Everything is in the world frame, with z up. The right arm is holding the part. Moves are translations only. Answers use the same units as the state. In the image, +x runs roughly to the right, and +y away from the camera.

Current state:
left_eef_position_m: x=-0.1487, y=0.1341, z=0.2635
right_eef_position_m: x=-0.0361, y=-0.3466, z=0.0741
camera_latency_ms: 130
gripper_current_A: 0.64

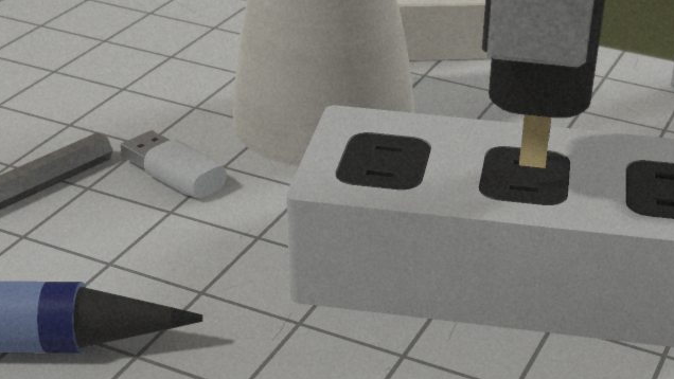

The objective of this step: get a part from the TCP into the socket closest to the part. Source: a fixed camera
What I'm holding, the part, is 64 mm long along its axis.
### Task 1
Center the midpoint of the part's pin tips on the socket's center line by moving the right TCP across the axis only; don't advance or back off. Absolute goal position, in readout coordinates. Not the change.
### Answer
x=-0.0377, y=-0.3466, z=0.0741
